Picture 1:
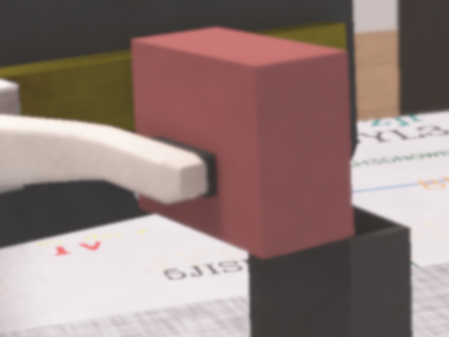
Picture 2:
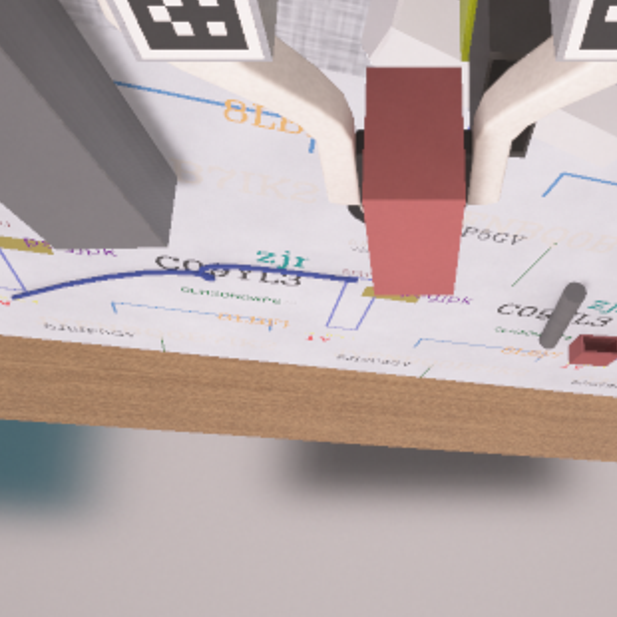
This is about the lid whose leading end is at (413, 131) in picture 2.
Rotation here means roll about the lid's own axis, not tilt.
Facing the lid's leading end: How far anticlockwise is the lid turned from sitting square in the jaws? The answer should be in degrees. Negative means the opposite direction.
0.0
